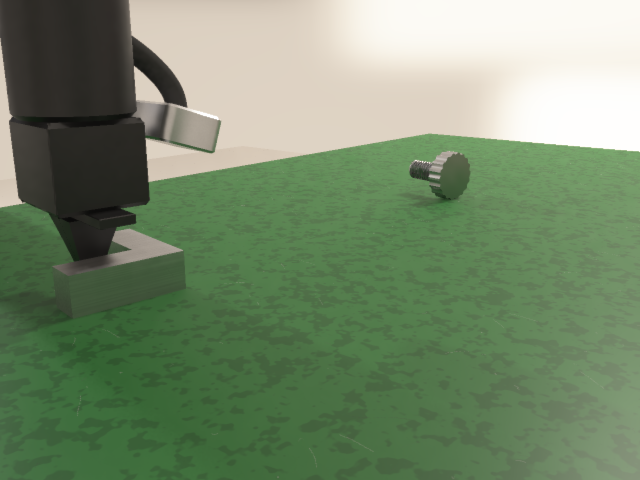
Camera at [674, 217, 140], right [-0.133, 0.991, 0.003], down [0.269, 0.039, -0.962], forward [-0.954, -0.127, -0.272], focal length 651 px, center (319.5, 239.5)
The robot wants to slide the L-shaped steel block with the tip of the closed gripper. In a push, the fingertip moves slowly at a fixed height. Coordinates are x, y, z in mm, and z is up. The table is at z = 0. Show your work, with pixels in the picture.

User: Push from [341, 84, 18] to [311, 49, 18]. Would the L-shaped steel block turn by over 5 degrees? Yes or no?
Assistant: Center of mass: [126, 269]
Path: [163, 279] to [126, 261]
Looking along the push, its line passes 1 mm left of the center of mass.
That leaves almost no lever to turn it.
Answer: No
